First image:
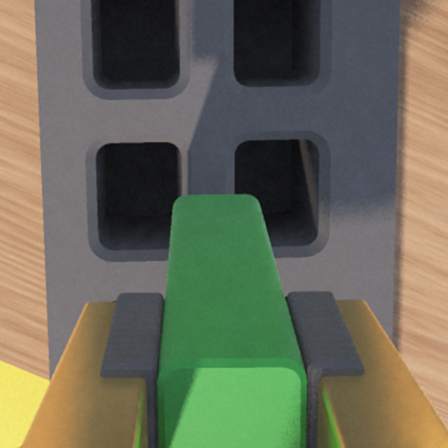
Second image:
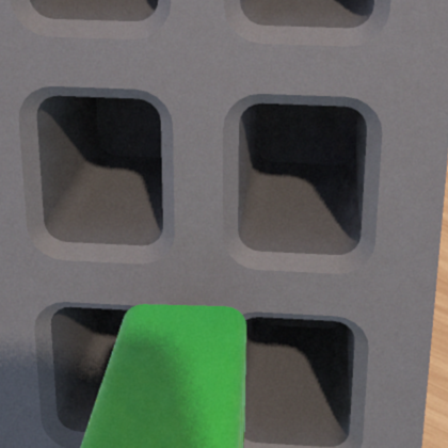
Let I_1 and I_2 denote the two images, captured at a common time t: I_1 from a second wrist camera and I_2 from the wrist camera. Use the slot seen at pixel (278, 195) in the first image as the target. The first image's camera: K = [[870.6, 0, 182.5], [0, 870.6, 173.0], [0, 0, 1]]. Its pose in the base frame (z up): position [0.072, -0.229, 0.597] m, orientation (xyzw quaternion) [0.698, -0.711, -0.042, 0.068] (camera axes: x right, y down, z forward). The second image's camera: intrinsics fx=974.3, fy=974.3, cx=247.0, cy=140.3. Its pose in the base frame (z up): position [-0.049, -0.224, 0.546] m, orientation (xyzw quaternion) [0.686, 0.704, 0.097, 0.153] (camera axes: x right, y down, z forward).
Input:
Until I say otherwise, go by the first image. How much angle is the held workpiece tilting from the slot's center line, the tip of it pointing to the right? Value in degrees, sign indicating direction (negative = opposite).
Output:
3.0
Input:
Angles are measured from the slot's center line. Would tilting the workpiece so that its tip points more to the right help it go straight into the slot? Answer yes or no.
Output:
no
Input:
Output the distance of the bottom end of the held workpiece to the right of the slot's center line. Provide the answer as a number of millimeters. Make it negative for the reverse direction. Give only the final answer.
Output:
-13.6
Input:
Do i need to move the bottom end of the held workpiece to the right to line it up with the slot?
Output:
yes
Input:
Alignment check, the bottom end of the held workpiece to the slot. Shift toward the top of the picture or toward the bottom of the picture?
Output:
up
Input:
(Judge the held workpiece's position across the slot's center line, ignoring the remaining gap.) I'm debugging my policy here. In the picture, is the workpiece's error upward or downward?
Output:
Downward
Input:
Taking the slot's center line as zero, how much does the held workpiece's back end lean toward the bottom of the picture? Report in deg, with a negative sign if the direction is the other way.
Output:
4.5
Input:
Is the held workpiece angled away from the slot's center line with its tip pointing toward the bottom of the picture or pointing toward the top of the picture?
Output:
up
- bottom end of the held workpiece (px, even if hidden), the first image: [216, 247]
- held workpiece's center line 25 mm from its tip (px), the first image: [220, 293]
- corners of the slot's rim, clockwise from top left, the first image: [235, 141], [321, 139], [320, 247], [235, 249]
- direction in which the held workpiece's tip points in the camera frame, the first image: [0.01, -0.23, 0.97]
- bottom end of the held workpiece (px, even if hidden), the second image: [185, 374]
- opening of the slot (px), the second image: [107, 380]
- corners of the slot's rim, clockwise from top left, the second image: [46, 312], [162, 318], [165, 445], [54, 438]
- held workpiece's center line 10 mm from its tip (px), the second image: [178, 412]
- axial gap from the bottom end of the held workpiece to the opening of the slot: 9.7 mm
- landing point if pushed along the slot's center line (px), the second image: [194, 337]
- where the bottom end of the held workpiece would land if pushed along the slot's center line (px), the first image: [213, 236]
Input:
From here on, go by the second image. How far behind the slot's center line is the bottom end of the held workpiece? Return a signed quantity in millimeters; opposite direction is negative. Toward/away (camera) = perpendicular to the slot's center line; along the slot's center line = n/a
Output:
-12.0
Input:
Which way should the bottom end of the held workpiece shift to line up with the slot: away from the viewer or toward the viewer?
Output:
away
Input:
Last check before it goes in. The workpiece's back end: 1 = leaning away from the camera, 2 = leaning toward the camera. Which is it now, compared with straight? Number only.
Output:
2
